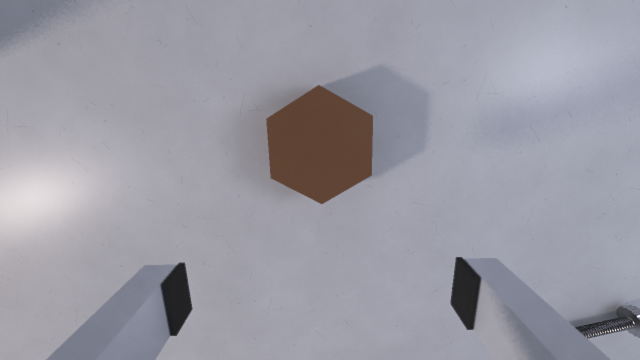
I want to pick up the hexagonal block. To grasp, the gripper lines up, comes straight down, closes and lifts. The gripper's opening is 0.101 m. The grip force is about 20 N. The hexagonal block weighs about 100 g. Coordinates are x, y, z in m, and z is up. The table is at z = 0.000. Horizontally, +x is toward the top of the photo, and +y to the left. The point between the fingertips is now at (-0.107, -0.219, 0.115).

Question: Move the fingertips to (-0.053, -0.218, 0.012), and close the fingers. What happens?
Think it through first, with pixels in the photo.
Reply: Open fingertips: (244, 122) and (393, 119)
Their height above the table: 0.012 m
Way in: clear.
The fingers overlap it by 0.018 m from their tips.
Width at the pads: 0.065 m
Once gripped, the pads press on it head-on.
Weight: about 100 g
Center of mass: (320, 144), 0.016 m horizontally from the middle of where it's gripped
The pads can hold that.
Answer: It's held firmly, and lifts cleanly.
